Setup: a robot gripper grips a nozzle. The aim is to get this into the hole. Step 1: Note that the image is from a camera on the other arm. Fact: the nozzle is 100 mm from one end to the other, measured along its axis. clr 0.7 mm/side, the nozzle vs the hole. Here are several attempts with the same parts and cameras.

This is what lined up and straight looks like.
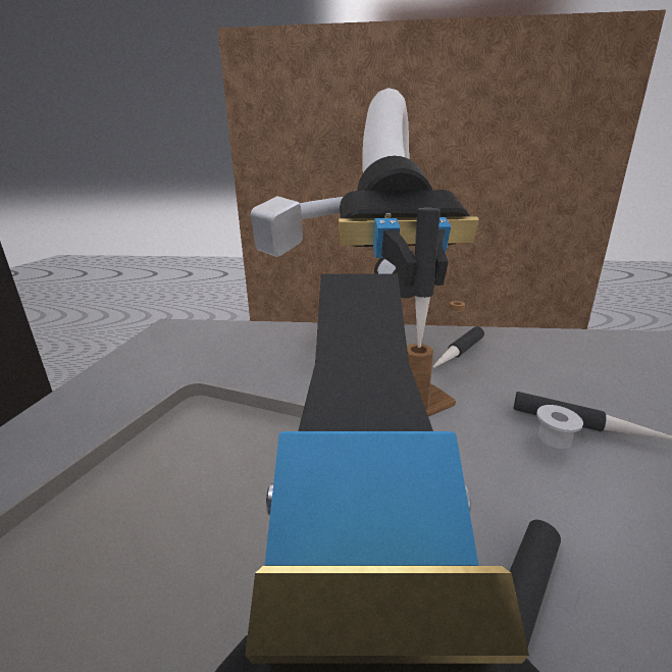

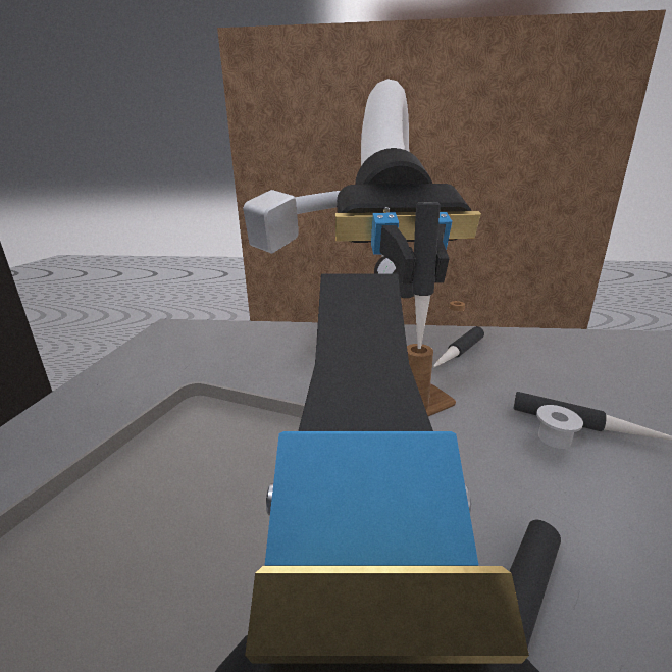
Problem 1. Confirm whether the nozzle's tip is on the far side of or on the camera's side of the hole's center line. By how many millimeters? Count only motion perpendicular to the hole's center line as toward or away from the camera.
11.2 mm to the camera's side
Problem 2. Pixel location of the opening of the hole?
(419, 349)
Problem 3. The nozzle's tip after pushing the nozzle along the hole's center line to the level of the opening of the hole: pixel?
(418, 356)
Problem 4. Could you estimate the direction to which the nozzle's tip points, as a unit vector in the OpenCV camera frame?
[0.01, 0.94, 0.34]

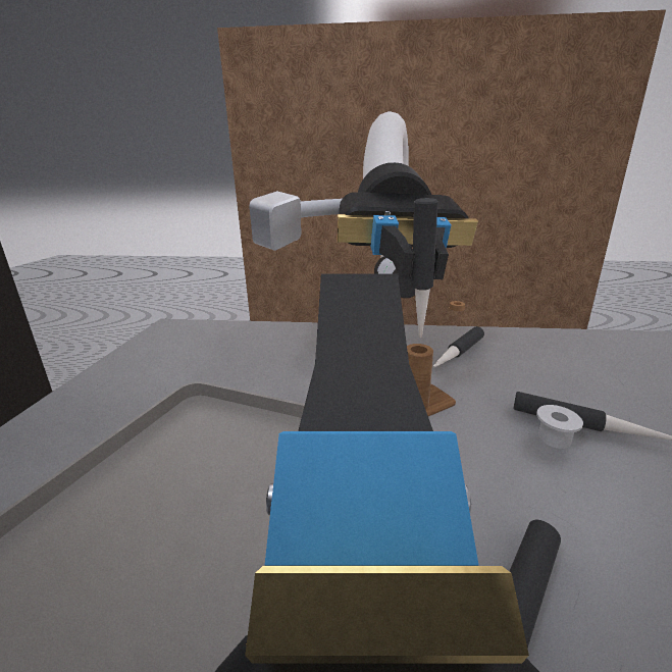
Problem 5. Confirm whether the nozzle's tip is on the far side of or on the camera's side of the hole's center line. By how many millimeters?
3.5 mm to the far side
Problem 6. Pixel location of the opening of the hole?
(419, 349)
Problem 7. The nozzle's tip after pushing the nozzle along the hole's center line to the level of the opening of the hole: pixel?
(419, 347)
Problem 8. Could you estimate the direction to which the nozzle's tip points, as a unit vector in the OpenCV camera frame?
[0.05, 0.89, 0.46]

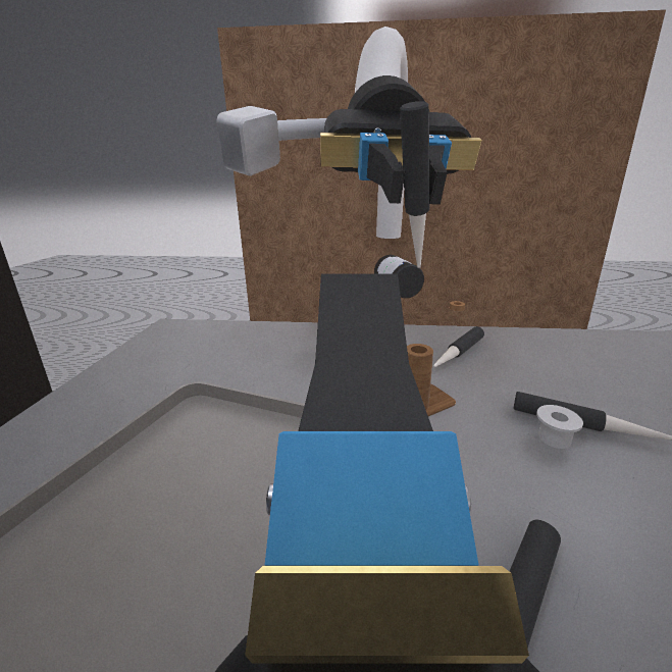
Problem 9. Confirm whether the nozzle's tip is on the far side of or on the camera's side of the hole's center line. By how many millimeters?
1.1 mm to the camera's side
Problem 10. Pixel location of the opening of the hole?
(419, 349)
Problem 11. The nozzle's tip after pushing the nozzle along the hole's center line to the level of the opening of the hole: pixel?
(413, 349)
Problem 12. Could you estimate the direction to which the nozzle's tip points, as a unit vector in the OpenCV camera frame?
[0.15, 0.76, 0.64]
